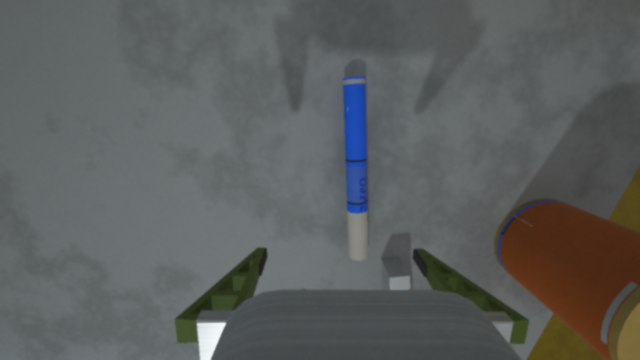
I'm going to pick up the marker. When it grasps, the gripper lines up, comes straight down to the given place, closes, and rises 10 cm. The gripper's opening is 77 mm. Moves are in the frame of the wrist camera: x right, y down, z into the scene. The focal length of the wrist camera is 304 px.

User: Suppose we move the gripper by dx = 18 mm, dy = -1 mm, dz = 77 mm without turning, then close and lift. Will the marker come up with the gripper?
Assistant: No.
